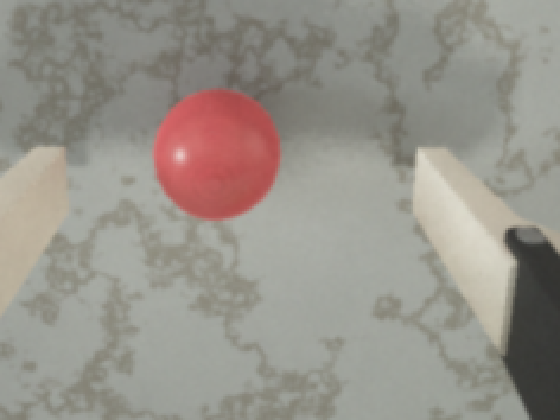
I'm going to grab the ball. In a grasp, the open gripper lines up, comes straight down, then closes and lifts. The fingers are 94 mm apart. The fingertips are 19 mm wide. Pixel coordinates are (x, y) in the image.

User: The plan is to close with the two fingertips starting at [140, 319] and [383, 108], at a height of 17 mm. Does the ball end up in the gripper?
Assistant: No.
